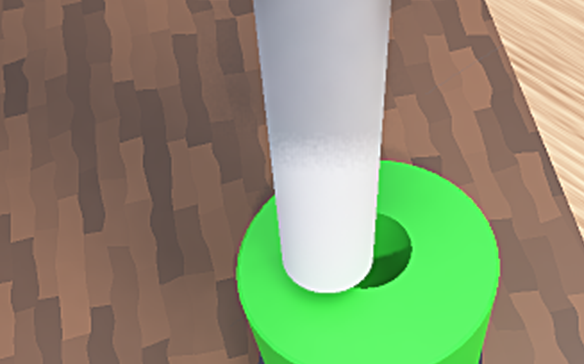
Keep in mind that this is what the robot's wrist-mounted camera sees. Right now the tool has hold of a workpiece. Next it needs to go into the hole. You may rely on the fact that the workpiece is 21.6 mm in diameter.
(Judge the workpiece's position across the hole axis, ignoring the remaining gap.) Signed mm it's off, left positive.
9 mm

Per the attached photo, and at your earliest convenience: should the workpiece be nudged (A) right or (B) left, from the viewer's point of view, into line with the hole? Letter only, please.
A

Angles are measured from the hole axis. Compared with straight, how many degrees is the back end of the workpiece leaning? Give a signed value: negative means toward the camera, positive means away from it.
+3°

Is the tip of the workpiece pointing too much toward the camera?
Yes

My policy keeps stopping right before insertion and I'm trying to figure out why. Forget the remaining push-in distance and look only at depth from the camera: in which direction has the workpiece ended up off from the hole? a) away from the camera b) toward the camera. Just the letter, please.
b

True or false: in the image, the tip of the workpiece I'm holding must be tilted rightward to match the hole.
True

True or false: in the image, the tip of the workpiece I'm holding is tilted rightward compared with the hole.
False
